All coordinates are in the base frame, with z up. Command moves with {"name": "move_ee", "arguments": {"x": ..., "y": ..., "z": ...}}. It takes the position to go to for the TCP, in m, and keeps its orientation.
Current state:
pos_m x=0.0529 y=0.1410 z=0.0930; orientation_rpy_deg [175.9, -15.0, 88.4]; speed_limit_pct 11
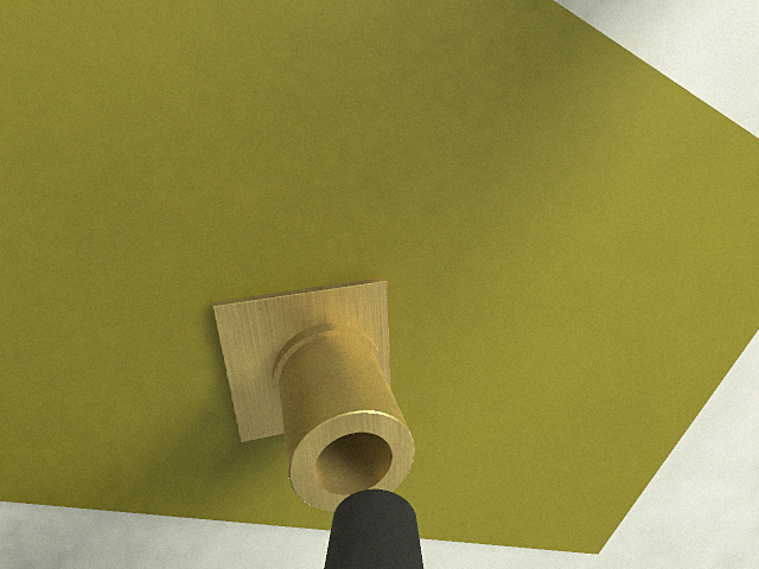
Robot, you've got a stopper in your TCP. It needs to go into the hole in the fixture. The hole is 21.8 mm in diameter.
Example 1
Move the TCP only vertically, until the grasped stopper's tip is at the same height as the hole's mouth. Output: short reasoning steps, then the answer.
Now at x=0.0529 y=0.1410 z=0.0930
Move by x=0.0000 y=0.0000 z=-0.0224
x: 0.0529 + 0.0000 = 0.0529
y: 0.1410 + 0.0000 = 0.1410
z: 0.0930 - 0.0224 = 0.0706
=> {"name": "move_ee", "arguments": {"x": 0.0529, "y": 0.1410, "z": 0.0706}}
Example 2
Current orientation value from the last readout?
[175.9, -15.0, 88.4]
